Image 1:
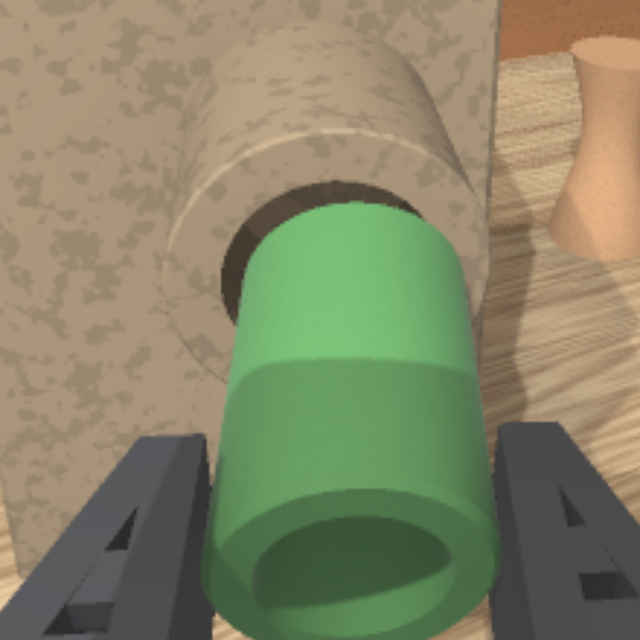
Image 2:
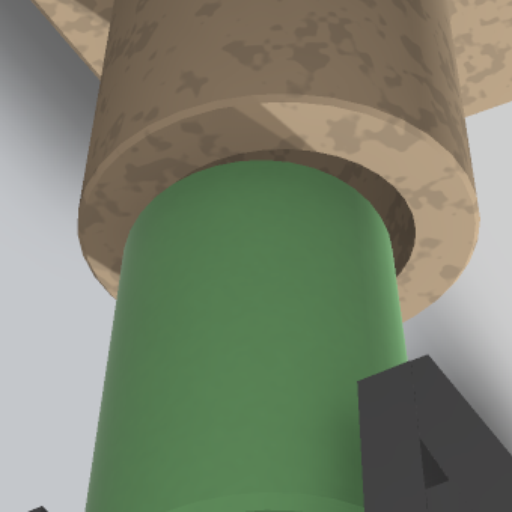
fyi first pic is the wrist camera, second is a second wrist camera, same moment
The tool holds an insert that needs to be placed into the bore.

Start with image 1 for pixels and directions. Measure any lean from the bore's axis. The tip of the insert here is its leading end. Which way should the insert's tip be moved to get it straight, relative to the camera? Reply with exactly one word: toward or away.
away

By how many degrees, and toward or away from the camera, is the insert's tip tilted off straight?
8 degrees, toward the camera.

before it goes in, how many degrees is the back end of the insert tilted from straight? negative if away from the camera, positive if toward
-8°

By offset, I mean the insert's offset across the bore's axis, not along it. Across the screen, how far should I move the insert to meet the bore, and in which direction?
1.8 mm to the left

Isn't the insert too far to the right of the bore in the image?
Yes

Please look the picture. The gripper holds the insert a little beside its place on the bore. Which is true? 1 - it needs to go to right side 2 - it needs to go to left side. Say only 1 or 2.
2

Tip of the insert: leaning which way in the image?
Right

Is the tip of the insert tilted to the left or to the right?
The tip is tilted to the right.

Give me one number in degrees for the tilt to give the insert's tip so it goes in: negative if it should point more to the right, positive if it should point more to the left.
+7°
